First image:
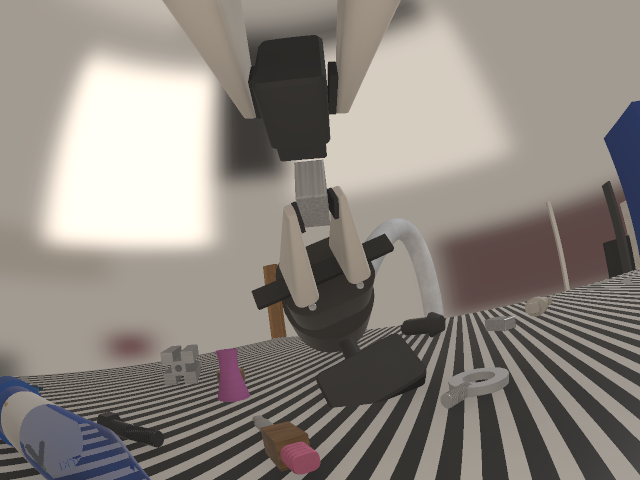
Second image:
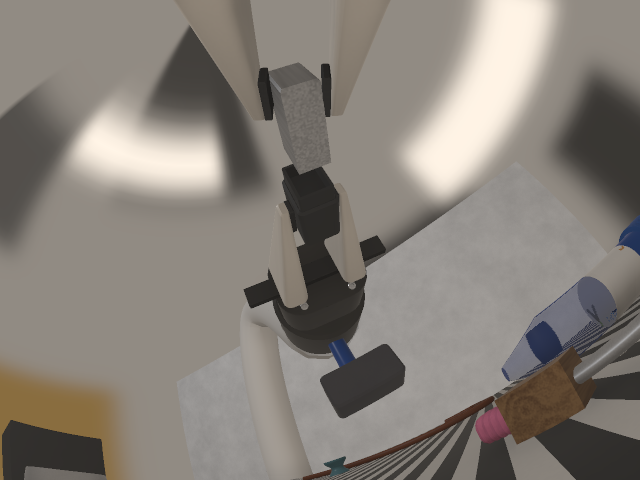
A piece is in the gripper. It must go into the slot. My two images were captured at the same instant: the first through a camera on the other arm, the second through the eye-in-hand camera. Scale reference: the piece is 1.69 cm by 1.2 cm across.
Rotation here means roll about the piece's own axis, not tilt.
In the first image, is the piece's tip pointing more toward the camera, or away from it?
Toward
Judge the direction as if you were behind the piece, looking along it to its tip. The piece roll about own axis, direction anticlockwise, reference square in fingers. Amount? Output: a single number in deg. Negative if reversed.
+21
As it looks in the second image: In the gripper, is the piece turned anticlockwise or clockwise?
Anticlockwise
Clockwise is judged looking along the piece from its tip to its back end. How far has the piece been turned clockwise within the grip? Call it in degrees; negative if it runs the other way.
+21
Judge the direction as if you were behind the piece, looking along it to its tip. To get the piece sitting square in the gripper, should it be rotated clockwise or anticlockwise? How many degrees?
21° clockwise
